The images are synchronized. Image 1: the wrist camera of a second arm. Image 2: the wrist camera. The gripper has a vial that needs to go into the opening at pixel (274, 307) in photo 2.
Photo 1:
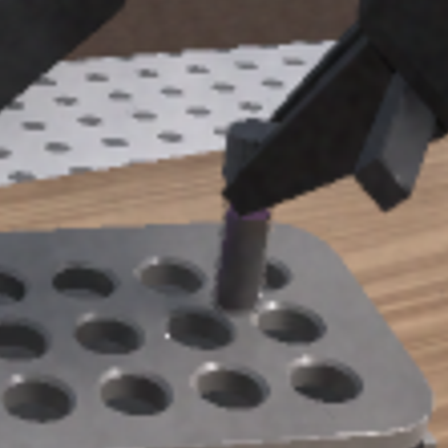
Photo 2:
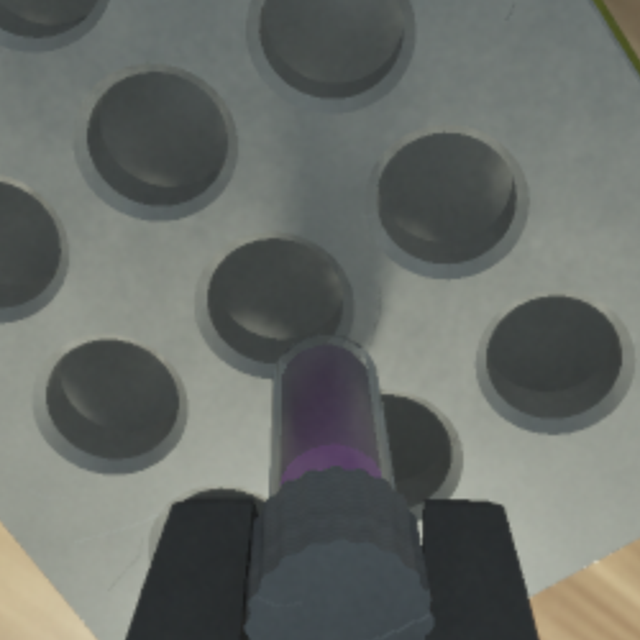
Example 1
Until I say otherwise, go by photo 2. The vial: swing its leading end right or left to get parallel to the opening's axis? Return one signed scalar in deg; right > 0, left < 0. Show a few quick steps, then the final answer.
Leading end at [325, 380]
30 mm back along its center line: [334, 538]
If it were straight, that would be at [303, 561]
The difference has a component of 26.9 px right
At about 12.53 px/mm, that's 26.9 / 12.53 = 2.1 mm
Its rear end leans asin(2.1 / 30) = 4° that way, so its leading end points left
Final answer: +4

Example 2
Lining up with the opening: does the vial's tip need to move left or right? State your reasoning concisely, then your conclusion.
Leading end at [325, 380], opening at [274, 307]
Gap along the axis ≈ 4.2 mm
Pushed straight in, it lands at [327, 360]
Its miss has a component of 61.6 px right
Scale that way ≈ 9.61 px/mm
Offset = 61.6 / 9.61 = 6.4 mm
Final answer: left

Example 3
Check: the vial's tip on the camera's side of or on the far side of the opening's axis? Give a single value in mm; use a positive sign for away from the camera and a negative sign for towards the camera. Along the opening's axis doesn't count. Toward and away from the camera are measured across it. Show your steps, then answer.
Photo 2: leading end at [325, 380], opening at [274, 307]
Photo 1: leading end at [235, 306], opening at [199, 327]
Let g be the gap along the axis, d the offset away from photo 2's camera, and s the offset to the right in photo 2
s ≈ 6.4 mm
In photo 2 it looks 6.1 mm out along the axis: 0.43 g + 0.9 d - 0.05 s = 6.1
In photo 1 it looks 6.0 mm out along the axis: 0.83 g - 0.18 d + 0.53 s = 6.0
Solving: g = 4.2 mm, d = 5.1 mm
Final answer: +5.1

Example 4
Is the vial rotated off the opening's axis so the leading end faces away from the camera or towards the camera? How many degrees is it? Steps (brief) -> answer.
If it were straight, the vial would be seen about 28° from end-on
It's seen about 24° from end-on
Its rear end leans 28 - 24 = 4° towards the camera, so its leading end points away from the camera
Final answer: 4° away

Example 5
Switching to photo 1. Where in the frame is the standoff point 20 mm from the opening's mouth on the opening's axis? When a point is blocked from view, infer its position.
[214, 251]

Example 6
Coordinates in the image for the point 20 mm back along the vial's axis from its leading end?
[246, 224]

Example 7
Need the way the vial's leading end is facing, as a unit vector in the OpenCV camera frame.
[-0.02, 0.86, 0.51]

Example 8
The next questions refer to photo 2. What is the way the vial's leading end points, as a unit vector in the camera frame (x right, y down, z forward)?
[-0.06, -0.20, 0.98]

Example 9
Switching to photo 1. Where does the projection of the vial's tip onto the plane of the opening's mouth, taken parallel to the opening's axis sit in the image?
[231, 322]
